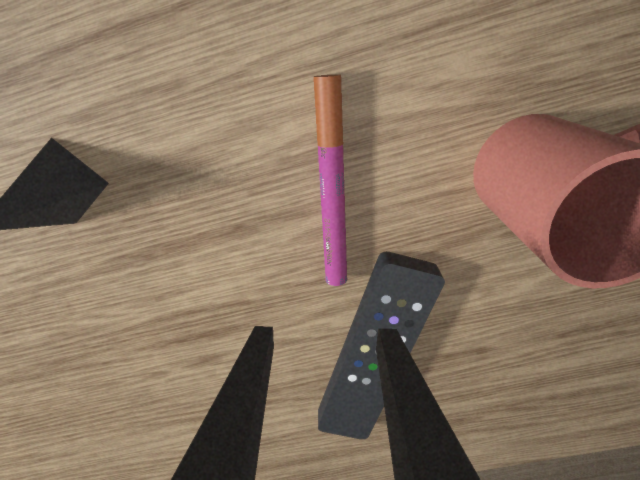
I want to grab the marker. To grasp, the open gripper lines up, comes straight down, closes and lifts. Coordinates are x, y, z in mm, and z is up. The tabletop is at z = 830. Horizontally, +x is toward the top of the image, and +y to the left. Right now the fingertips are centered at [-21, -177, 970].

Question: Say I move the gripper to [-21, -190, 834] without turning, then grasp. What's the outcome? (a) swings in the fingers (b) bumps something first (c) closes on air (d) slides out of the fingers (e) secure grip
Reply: e

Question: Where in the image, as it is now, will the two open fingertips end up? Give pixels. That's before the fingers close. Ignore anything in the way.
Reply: [316, 204] and [373, 205]

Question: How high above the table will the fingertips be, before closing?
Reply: 4 mm

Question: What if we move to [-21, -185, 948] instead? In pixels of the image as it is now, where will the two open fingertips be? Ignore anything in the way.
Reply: [298, 301] and [389, 303]

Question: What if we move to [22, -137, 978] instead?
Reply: [135, 242] and [261, 245]

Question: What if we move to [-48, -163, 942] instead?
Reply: [254, 341] and [337, 343]

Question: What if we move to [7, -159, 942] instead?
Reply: [234, 235] and [329, 237]

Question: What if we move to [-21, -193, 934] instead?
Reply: [317, 284] and [403, 286]

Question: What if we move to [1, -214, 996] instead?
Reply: [385, 334] and [518, 337]

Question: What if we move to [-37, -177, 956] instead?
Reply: [279, 343] and [370, 345]

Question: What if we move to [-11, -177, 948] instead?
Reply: [278, 280] and [372, 281]
